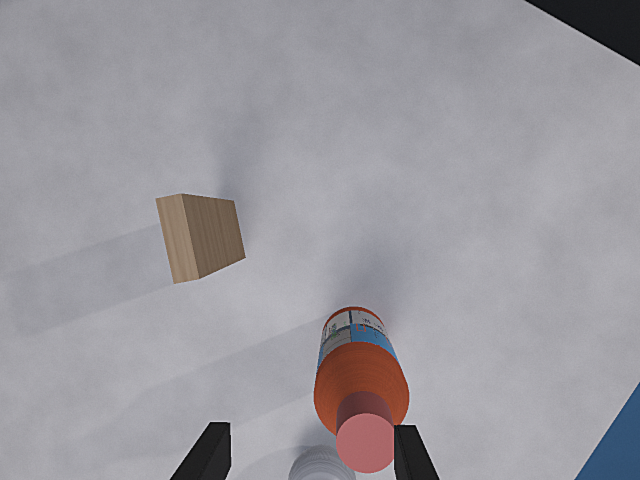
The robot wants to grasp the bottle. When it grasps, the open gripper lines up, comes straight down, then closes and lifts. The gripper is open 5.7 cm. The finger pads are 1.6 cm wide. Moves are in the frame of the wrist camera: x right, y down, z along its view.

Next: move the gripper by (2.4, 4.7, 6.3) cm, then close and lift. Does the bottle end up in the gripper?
No.
